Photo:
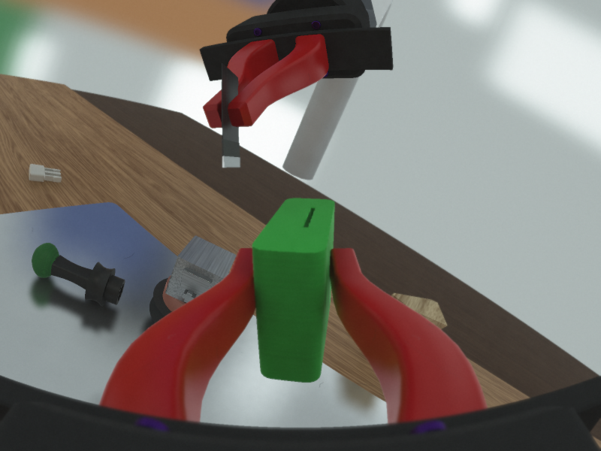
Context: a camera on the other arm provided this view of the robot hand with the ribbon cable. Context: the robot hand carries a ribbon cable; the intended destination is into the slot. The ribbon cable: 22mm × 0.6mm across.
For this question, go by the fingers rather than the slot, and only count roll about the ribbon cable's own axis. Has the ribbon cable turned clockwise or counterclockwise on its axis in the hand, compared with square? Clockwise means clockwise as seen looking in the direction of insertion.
counterclockwise
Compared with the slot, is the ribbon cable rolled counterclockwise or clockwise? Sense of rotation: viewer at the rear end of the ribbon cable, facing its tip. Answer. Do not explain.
counterclockwise
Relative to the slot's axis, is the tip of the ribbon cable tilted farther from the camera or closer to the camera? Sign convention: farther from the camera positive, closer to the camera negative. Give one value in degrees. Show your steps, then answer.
If it were straight, the ribbon cable would be seen about 82° from end-on
It's seen about 90° from end-on
Its rear end leans 90 - 82 = 8° farther from the camera, so its tip points closer to the camera
=> -8
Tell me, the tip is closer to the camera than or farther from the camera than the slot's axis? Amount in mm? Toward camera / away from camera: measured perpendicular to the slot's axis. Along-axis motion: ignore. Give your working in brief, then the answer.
Tip at (232, 167), slot at (309, 216)
Gap along the axis ≈ 13.4 mm
Pushed straight in, it lands at (233, 201)
Its miss has a component of 16.5 px farther from the camera
Scale that way ≈ 0.74 px/mm
Offset = 16.5 / 0.74 = 22.3 mm
=> 22.3 mm farther
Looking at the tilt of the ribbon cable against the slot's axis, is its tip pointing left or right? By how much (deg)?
1 deg right
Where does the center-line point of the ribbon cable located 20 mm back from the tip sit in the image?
(230, 115)
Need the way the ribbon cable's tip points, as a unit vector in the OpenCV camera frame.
[0.02, 0.98, 0.17]
